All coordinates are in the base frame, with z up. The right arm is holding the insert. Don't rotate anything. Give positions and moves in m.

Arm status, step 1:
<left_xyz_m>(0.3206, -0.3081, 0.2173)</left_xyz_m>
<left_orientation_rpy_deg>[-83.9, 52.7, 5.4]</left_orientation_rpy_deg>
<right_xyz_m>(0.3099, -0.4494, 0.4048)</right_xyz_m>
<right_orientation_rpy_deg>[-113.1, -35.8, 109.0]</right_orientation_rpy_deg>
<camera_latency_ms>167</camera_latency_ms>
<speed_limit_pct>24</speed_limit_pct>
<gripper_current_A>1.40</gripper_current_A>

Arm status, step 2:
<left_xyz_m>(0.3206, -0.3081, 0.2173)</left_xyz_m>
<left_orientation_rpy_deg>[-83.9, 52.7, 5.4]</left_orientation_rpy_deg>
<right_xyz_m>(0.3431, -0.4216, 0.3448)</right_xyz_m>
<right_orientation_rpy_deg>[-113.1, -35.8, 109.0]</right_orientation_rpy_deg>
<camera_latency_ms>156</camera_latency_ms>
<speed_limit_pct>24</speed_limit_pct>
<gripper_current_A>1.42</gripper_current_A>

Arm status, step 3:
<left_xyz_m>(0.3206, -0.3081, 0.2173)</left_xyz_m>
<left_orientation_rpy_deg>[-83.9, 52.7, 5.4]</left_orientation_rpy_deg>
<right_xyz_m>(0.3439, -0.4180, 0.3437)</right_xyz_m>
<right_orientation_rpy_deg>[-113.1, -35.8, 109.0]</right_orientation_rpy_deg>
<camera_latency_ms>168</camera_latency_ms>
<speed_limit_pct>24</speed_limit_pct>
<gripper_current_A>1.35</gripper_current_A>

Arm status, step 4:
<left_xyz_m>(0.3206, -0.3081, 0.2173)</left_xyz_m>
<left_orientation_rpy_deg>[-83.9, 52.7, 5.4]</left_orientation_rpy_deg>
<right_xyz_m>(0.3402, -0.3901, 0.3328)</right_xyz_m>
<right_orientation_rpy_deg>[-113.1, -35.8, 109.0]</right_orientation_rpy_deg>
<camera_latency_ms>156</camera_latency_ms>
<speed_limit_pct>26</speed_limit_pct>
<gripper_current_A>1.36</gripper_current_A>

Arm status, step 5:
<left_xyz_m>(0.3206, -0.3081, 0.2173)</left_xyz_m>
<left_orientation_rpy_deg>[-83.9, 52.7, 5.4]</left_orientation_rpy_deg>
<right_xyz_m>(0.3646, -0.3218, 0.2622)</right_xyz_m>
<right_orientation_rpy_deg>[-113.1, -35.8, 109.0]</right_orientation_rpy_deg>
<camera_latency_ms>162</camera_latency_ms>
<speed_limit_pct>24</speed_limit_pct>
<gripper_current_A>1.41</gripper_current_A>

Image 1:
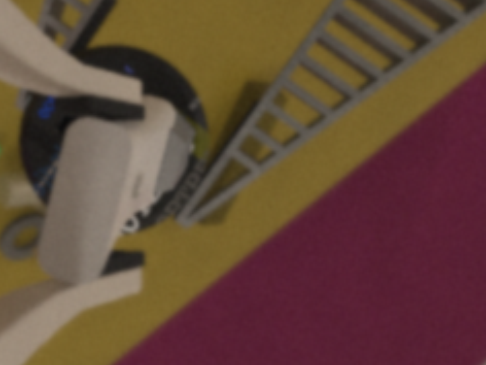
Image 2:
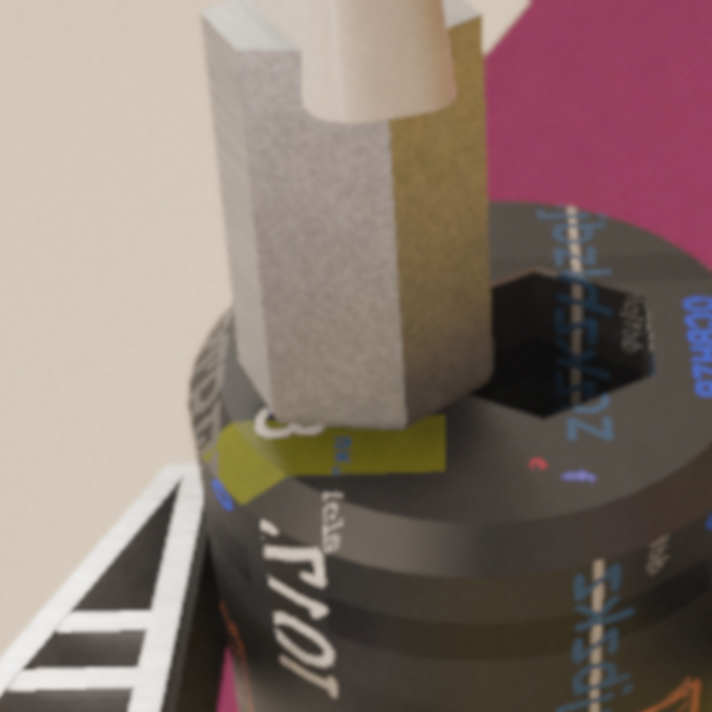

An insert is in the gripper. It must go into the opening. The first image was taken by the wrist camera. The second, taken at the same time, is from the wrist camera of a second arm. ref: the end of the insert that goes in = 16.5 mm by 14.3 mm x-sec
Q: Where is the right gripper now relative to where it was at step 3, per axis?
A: (0.0207, 0.0962, -0.0815)
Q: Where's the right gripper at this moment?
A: (0.3646, -0.3218, 0.2622)
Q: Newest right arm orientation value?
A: [-113.1, -35.8, 109.0]
